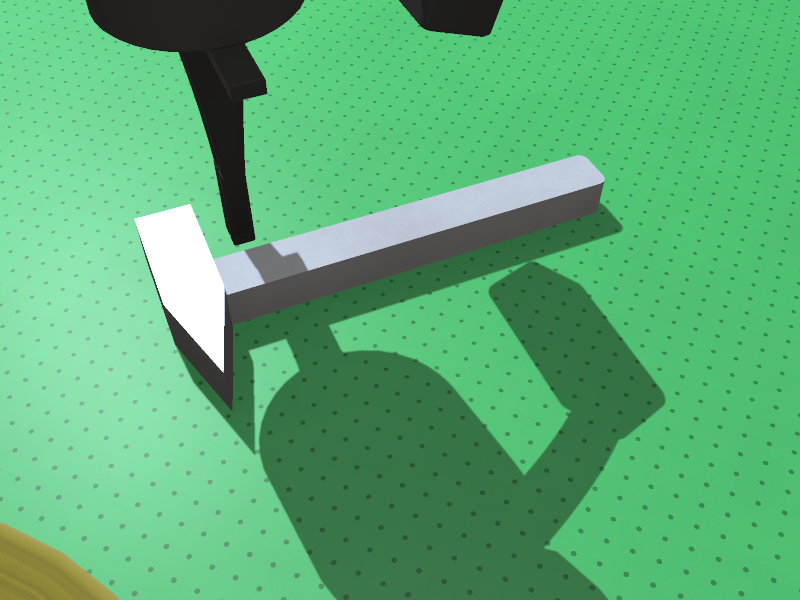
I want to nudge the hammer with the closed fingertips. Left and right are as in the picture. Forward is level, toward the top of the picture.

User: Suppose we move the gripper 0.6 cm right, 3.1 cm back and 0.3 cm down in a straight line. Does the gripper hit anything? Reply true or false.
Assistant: true
